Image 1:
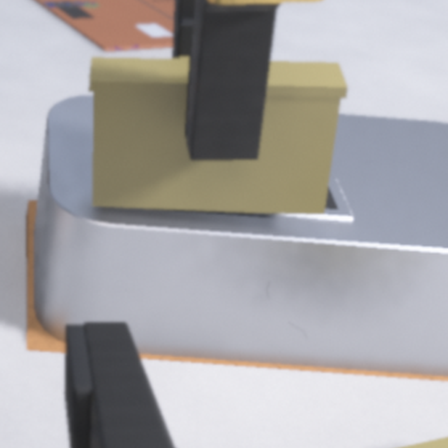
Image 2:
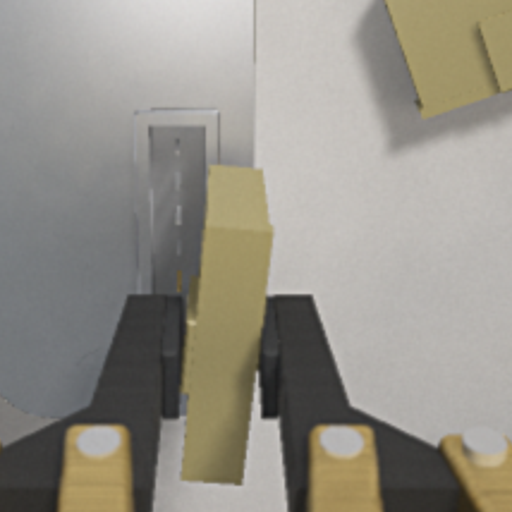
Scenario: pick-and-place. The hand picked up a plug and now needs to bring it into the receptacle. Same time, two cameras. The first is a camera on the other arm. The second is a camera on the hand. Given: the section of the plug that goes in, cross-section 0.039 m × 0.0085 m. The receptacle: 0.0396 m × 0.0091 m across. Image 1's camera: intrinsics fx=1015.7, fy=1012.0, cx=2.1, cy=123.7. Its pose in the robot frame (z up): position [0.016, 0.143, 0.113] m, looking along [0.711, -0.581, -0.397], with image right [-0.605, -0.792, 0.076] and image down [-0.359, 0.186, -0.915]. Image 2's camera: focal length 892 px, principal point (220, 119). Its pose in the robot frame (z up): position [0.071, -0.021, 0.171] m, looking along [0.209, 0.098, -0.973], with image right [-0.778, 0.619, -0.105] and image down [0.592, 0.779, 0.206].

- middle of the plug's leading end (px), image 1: (205, 198)
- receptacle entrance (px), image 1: (224, 187)
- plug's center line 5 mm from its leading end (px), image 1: (206, 174)
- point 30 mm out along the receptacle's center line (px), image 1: (258, 40)
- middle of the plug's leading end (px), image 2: (224, 276)
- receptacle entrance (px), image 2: (178, 242)
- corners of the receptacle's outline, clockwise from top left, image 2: (148, 125), (205, 125), (206, 352), (153, 353)
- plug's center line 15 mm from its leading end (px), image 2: (224, 325)
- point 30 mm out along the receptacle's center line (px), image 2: (176, 320)
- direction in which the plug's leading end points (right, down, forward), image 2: [0.00, -0.31, 0.95]
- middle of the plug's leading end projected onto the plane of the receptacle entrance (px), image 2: (223, 271)
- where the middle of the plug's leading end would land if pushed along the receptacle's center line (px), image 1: (202, 209)
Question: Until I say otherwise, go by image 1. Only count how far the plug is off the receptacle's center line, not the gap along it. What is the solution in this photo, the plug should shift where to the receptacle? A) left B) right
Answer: B
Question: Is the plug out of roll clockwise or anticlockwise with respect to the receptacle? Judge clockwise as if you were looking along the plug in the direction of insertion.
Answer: clockwise
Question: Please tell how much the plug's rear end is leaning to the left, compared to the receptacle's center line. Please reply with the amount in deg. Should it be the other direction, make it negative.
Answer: 7
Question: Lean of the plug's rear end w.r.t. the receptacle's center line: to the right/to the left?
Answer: left
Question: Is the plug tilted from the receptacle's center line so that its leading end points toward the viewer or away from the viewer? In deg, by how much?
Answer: 0°
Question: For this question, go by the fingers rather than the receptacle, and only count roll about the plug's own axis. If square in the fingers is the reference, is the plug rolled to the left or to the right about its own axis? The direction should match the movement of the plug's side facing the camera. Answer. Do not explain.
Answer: left
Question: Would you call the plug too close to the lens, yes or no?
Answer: Yes
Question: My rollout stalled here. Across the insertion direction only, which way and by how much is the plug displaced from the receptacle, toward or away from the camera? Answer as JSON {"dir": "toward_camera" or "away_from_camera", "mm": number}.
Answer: {"dir": "toward_camera", "mm": 8.6}
